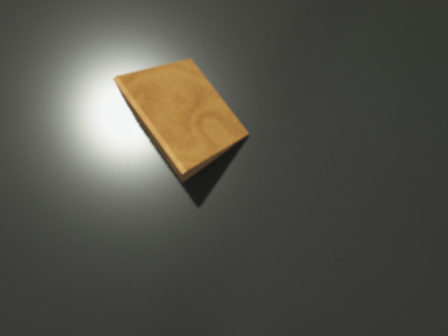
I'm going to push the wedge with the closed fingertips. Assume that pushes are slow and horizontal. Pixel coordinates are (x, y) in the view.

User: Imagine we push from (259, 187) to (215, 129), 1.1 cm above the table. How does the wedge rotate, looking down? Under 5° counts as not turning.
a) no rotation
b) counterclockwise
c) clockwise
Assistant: b
